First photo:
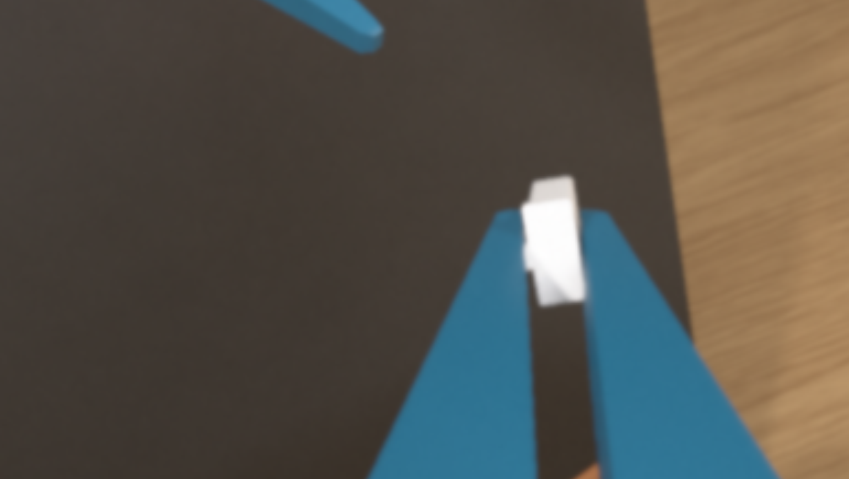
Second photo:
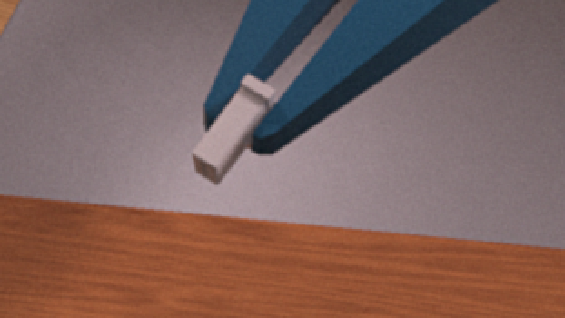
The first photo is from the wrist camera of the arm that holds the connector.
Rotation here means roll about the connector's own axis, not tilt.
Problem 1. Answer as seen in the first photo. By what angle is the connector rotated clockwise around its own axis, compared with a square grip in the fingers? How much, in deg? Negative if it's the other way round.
-10
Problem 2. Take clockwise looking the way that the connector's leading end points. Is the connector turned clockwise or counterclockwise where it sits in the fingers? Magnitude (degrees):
counterclockwise, 10°
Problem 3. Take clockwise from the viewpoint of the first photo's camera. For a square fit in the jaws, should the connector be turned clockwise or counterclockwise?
clockwise
